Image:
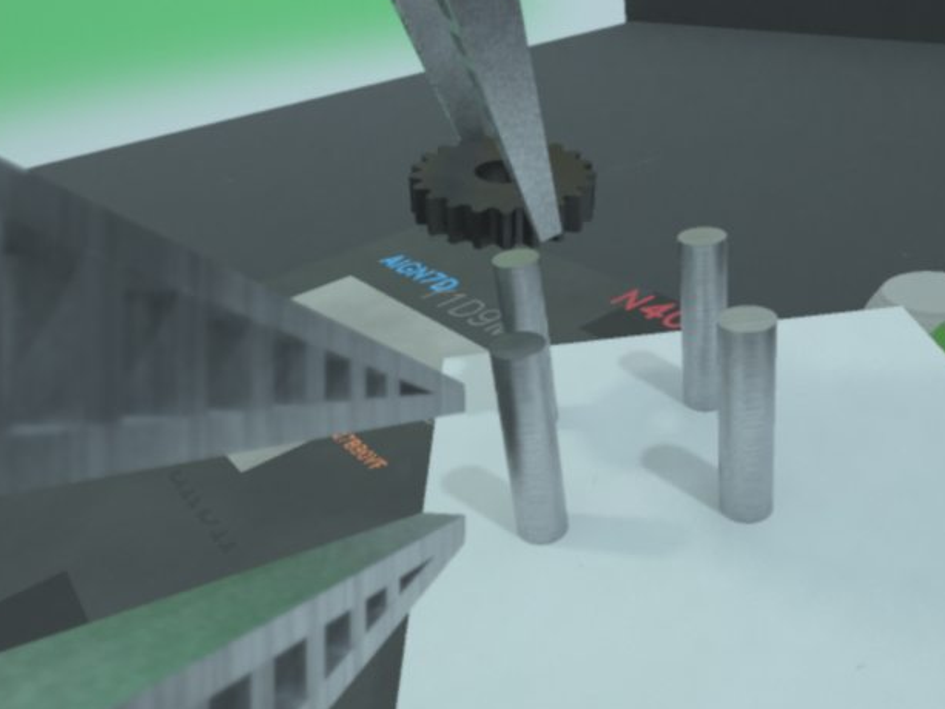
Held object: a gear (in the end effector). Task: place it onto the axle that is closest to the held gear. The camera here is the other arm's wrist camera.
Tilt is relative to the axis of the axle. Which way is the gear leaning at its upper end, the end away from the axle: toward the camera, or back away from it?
Toward the camera

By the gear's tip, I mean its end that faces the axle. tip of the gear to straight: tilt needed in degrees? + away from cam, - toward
-7°

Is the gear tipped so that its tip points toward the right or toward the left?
Its tip points toward the left.

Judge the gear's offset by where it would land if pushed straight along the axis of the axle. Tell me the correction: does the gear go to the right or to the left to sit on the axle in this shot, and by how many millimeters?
To the right, 1.4 millimeters
